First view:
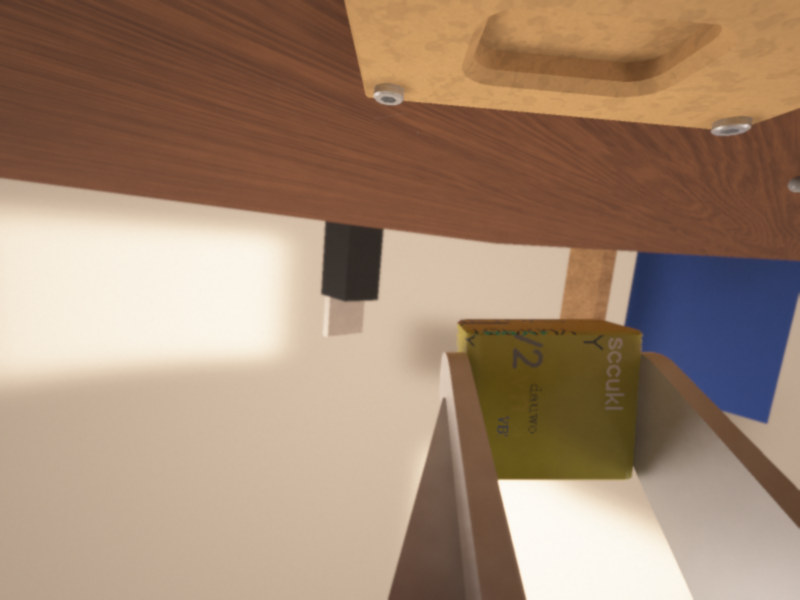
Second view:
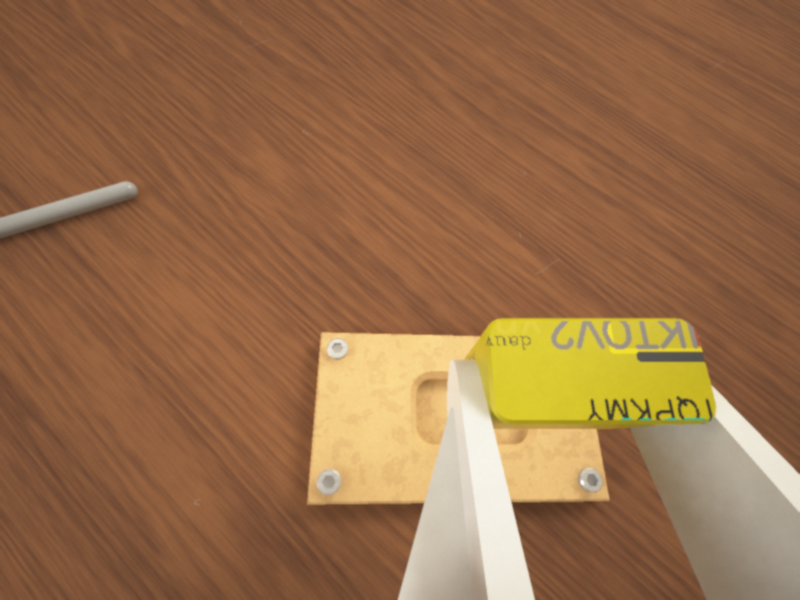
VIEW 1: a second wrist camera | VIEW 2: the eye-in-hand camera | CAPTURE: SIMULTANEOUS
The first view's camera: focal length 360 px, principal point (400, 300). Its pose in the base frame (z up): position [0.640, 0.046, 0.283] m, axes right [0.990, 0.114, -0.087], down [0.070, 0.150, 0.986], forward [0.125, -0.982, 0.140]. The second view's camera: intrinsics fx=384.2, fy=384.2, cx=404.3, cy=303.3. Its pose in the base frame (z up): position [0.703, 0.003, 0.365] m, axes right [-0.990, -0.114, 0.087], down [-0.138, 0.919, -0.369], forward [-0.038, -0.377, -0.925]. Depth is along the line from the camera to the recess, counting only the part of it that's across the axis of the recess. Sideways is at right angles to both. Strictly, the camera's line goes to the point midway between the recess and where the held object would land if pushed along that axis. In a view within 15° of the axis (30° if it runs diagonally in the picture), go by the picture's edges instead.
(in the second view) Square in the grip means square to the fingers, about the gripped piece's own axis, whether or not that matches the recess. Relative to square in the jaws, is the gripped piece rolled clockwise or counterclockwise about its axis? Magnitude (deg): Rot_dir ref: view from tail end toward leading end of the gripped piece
0°

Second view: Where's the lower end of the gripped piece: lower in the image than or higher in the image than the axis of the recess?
Lower

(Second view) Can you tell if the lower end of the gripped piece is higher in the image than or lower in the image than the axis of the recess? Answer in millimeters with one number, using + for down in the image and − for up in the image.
1.5

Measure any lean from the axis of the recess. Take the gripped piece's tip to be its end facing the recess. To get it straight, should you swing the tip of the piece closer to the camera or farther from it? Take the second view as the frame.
closer

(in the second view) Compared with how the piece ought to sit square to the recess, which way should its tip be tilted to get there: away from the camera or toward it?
Toward it

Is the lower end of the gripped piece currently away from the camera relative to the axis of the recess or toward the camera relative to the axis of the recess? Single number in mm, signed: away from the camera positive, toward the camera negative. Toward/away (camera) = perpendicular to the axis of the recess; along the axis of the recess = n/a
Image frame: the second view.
0.3

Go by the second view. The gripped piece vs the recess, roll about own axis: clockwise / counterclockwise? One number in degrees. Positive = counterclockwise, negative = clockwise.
0
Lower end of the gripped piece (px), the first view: (542, 324)
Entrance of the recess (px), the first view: (582, 60)
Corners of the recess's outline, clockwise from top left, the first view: (494, 13), (739, 36), (645, 95), (468, 78)
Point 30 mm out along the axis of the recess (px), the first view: (555, 246)
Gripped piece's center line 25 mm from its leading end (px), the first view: (536, 459)
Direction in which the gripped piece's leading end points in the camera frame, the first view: [0.00, -0.99, -0.10]
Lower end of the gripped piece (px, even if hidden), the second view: (536, 391)
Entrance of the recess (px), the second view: (473, 410)
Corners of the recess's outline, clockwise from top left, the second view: (416, 377), (525, 378), (532, 444), (417, 444)
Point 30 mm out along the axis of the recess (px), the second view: (507, 395)
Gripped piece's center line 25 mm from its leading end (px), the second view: (599, 368)
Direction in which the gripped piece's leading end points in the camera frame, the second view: [0.00, 0.33, 0.94]
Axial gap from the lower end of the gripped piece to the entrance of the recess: 43.8 mm
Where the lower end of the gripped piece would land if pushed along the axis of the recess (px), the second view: (476, 414)
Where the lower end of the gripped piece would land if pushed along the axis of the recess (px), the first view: (581, 56)
